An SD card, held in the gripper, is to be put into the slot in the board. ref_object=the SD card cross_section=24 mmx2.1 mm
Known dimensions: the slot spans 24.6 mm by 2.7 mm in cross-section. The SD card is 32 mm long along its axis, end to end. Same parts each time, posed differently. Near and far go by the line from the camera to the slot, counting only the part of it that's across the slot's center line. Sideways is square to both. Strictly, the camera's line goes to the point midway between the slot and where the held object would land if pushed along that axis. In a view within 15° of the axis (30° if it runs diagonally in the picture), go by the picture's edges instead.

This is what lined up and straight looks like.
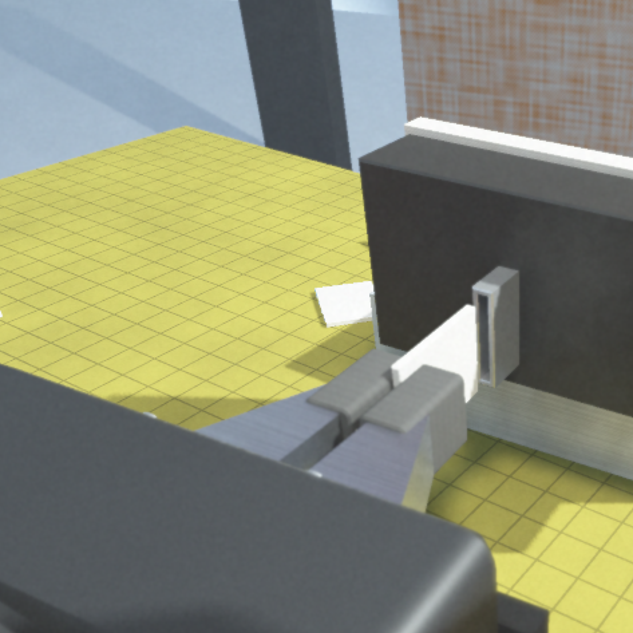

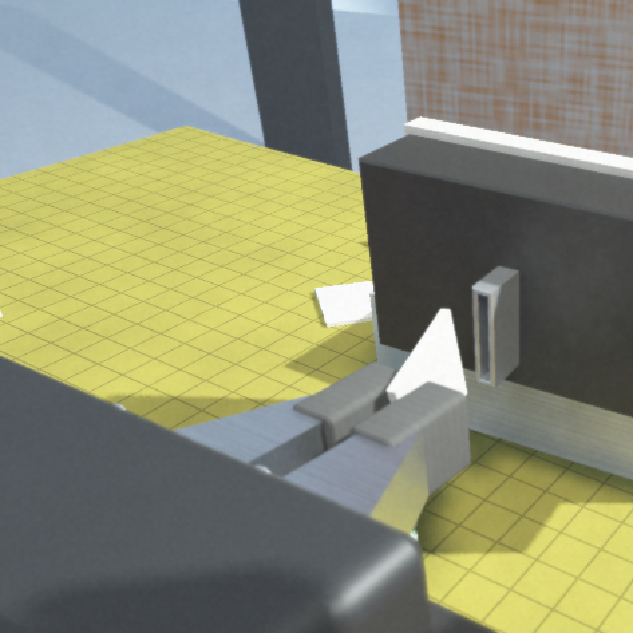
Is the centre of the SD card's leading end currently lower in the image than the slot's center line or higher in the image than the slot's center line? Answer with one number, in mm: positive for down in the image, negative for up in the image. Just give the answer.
-2.4
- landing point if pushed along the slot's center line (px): (479, 330)

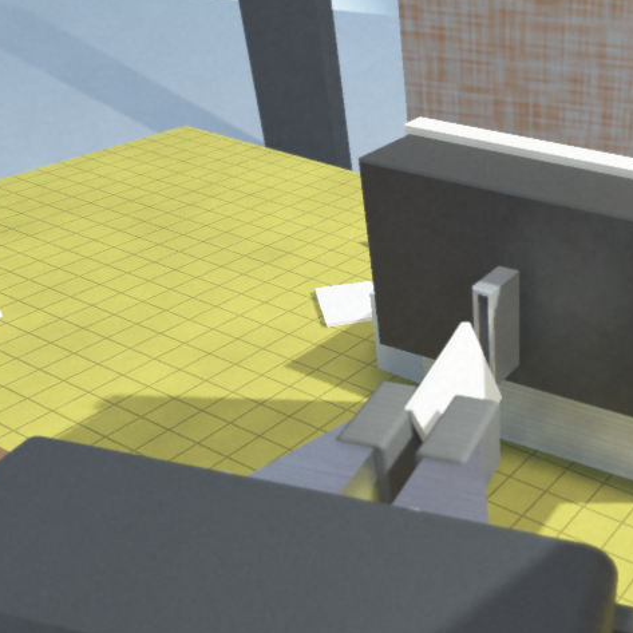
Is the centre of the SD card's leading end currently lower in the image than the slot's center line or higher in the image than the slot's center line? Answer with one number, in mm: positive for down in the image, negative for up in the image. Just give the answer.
+3.8
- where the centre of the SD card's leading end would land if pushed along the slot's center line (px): (488, 355)

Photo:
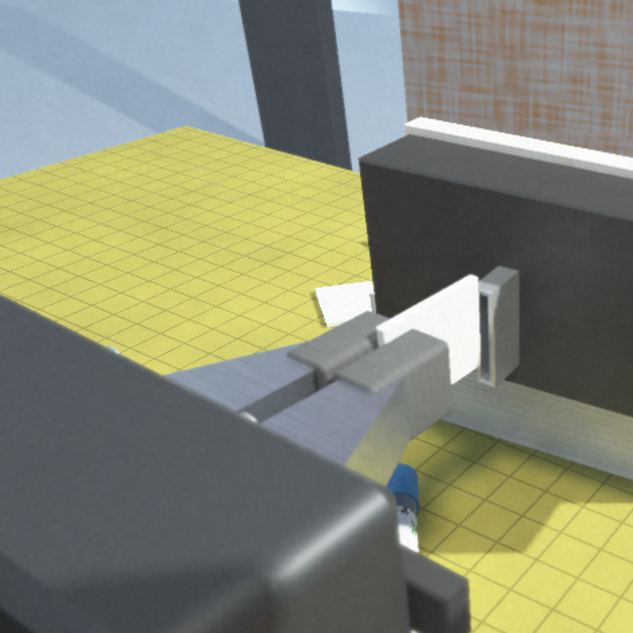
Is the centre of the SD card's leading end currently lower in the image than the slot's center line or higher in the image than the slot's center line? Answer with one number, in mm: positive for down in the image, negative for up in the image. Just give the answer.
-4.6
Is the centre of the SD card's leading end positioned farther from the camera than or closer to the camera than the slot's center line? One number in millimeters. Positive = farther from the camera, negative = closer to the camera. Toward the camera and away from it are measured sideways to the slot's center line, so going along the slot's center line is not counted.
-5.5
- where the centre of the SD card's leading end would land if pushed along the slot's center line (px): (483, 314)
